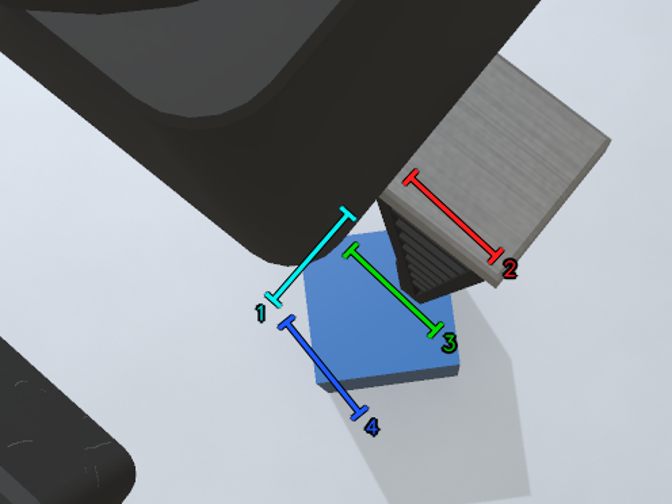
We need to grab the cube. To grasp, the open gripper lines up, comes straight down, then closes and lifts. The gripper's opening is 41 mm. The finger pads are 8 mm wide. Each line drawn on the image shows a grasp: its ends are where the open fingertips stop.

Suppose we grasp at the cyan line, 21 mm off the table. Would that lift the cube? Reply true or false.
false
